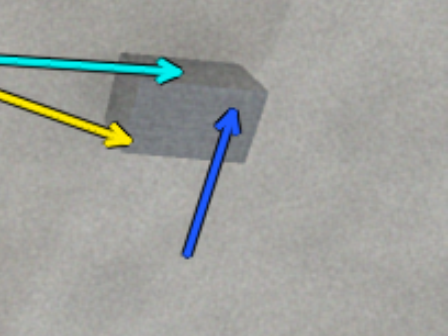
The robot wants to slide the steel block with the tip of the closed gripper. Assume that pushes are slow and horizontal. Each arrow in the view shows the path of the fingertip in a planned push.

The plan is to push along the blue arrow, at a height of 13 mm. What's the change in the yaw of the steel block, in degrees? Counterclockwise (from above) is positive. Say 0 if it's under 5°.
36
